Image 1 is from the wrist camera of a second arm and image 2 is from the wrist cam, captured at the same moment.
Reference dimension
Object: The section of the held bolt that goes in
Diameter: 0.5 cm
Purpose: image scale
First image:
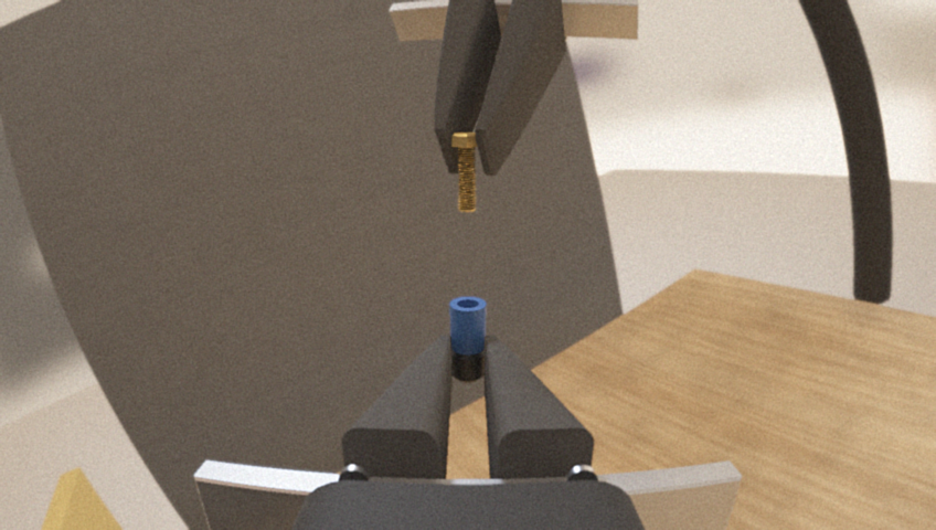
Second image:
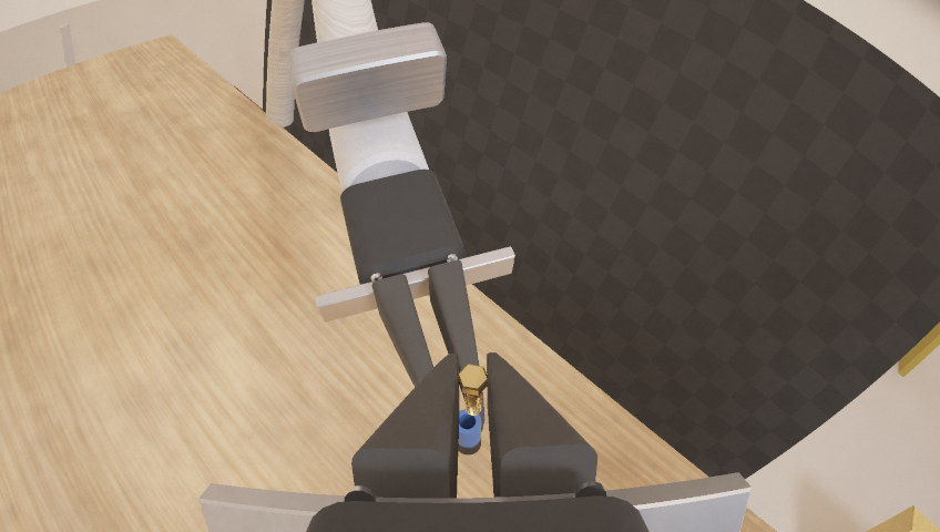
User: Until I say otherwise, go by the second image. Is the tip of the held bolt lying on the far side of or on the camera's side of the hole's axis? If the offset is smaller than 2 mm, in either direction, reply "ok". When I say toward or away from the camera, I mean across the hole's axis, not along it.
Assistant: Camera's side
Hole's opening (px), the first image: (467, 303)
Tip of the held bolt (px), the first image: (467, 209)
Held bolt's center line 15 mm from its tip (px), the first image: (467, 155)
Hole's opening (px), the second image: (467, 421)
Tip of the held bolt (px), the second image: (473, 408)
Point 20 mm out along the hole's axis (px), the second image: (466, 397)
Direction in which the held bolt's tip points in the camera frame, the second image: [0.01, 0.66, 0.76]
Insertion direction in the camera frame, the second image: [0.01, 0.66, 0.76]
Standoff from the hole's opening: 25.0 mm
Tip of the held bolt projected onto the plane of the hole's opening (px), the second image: (474, 438)
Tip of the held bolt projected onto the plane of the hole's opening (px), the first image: (467, 294)

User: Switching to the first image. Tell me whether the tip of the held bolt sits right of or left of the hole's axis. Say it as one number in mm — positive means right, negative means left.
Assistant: -0.3

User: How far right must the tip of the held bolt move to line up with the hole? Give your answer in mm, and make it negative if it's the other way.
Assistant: 0.3
